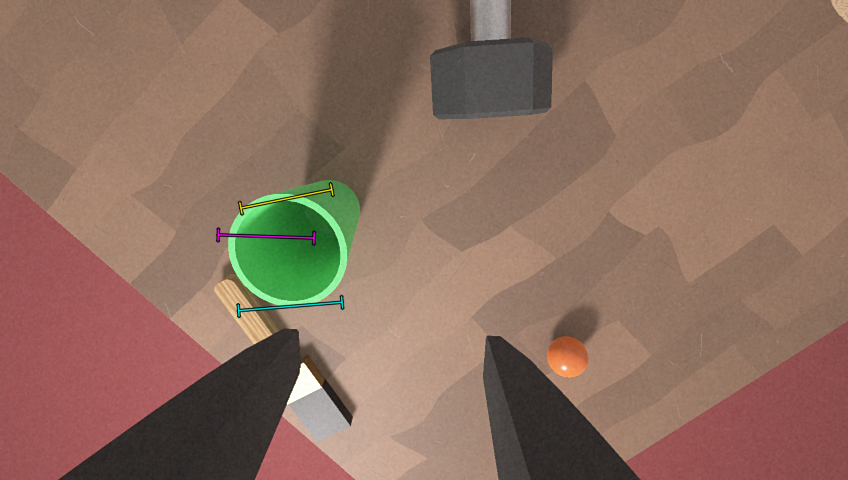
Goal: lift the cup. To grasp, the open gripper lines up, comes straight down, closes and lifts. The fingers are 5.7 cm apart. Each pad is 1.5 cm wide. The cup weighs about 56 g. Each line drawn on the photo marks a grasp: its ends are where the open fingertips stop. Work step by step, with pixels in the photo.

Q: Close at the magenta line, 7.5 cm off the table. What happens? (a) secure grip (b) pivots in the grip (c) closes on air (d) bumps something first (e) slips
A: Open fingertips: [218, 234] and [313, 238]
Way in: clear.
The fingers overlap it by 2.8 cm from their tips.
Width at the pads: 0.5 cm
Once gripped, the pads press on it about 10° from head-on.
Weight: about 56 g
Center of mass: [313, 226], 2.8 cm horizontally from the middle of where it's gripped
The pads can hold that.
Answer: a
